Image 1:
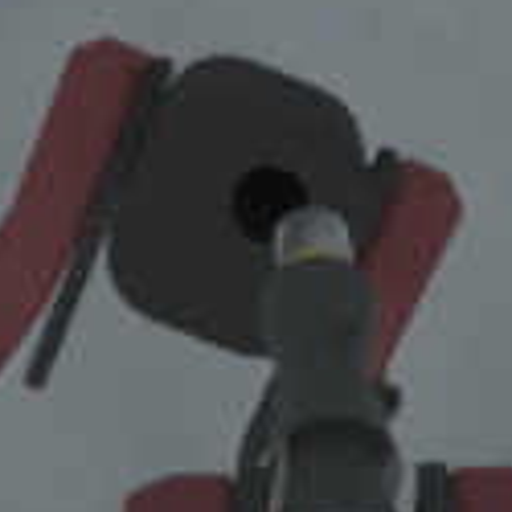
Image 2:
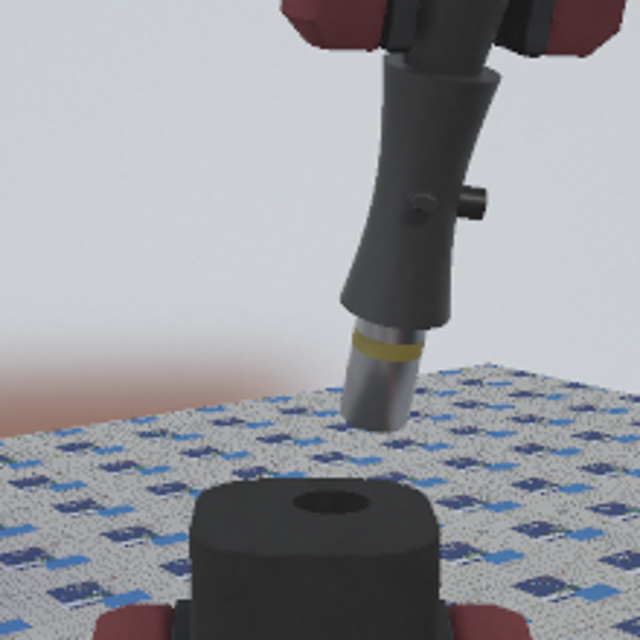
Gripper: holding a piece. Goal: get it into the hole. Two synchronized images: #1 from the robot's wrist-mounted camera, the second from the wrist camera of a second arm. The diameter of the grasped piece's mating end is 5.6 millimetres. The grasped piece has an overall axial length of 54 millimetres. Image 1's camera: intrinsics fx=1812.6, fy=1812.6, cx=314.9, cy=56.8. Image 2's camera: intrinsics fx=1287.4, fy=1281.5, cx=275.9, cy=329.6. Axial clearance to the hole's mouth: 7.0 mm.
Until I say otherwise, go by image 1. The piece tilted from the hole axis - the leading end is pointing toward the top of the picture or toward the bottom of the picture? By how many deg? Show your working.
Leading end at (311, 237)
30 mm back along its center line: (335, 490)
If it were straight, that would be at (318, 362)
The difference has a component of 135.3 px toward the bottom of the picture
At about 15.96 px/mm, that's 135.3 / 15.96 = 8.5 mm
Its back end leans asin(8.5 / 30) = 16° that way, so its leading end points toward the top of the picture
Answer: Up, 16 degrees
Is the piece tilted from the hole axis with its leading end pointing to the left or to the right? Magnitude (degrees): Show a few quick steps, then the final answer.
Leading end at (311, 237)
30 mm back along its center line: (335, 490)
If it were straight, that would be at (318, 362)
The difference has a component of 17.6 px to the right
At about 16.66 px/mm, that's 17.6 / 16.66 = 1.1 mm
Its back end leans asin(1.1 / 30) = 2° that way, so its leading end points to the left
Answer: Left, 2 degrees
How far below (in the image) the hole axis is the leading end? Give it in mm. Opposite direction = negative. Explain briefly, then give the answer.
Leading end at (311, 237), hole at (269, 205)
Gap along the axis ≈ 7.0 mm
Pushed straight in, it lands at (310, 215)
Its miss has a component of 10.3 px toward the bottom of the picture
Scale that way ≈ 12.29 px/mm
Offset = 10.3 / 12.29 = 0.8 mm
Answer: 0.8
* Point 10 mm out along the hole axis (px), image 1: (268, 236)
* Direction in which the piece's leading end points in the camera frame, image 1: [-0.05, -0.42, 0.90]
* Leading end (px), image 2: (373, 416)
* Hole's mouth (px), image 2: (331, 501)
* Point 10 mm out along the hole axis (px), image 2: (332, 380)
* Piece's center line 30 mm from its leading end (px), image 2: (445, 45)
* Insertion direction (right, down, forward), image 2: [0.00, 0.99, 0.16]
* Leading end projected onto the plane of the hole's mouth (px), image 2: (372, 500)
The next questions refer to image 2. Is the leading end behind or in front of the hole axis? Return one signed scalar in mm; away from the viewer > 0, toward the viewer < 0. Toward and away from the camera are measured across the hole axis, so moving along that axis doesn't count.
0.7
